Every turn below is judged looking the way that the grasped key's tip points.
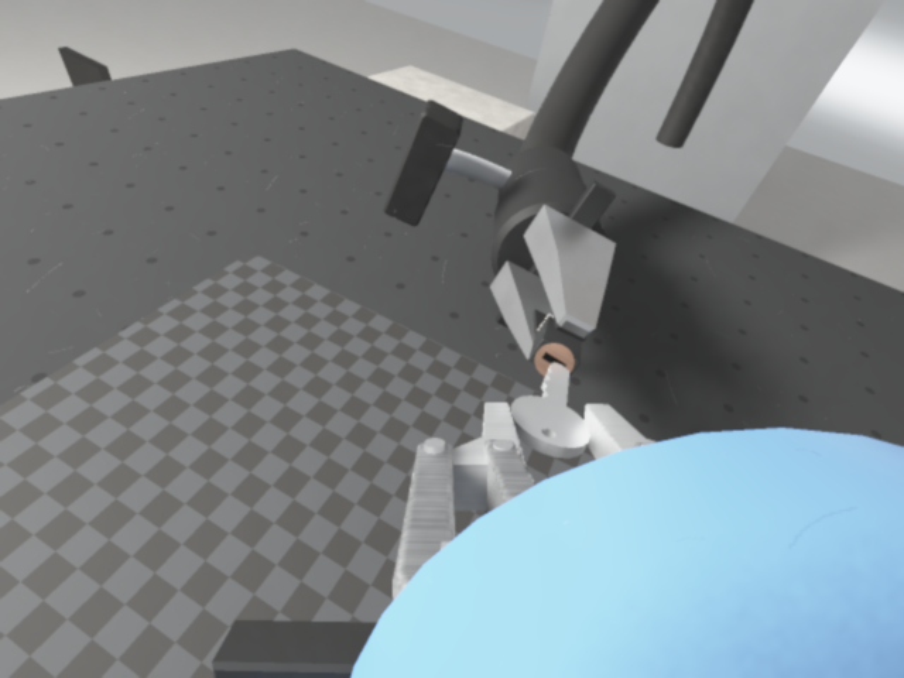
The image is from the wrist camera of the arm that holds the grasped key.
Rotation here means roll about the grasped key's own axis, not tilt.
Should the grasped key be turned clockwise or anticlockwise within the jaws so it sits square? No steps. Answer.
Anticlockwise
